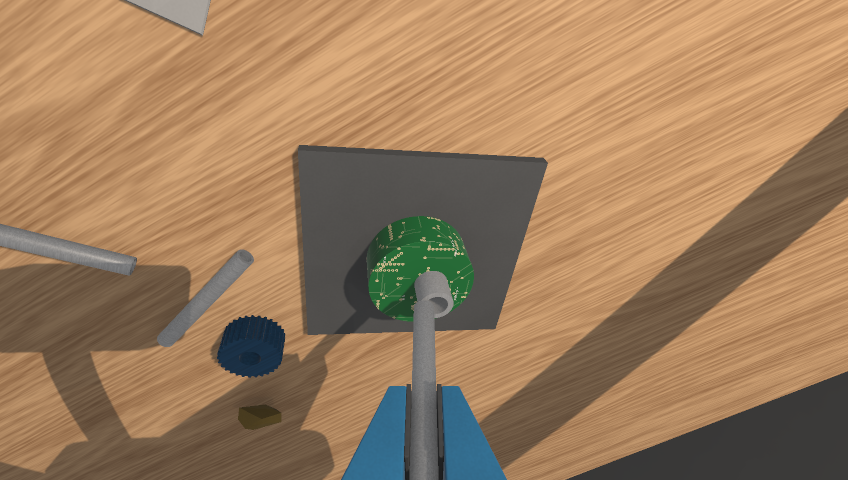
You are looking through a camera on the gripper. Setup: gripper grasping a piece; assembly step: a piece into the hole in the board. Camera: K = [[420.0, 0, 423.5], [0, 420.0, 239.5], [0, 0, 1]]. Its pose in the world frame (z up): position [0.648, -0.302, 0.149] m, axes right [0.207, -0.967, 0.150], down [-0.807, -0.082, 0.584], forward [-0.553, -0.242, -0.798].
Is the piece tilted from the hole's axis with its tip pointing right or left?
Right
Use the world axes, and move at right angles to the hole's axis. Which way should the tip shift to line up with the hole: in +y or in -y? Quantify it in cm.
-y, 0.5 cm
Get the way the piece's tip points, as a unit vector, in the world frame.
[0.04, -0.14, -0.99]
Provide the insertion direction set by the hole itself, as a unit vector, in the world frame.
[0.00, 0.00, -1.00]
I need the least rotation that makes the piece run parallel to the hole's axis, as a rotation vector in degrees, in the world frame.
[8, 2, 0]
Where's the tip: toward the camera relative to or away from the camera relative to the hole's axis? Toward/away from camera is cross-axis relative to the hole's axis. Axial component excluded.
Toward
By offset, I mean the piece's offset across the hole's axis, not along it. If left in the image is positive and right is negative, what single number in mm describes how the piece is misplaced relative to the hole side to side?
+5 mm
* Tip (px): (424, 307)
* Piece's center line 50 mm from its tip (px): (424, 436)
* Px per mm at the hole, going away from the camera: 1.8
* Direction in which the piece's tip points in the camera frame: [0.00, -0.60, 0.80]
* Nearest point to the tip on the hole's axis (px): (437, 309)
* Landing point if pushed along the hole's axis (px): (423, 303)
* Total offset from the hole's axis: 0.5 cm
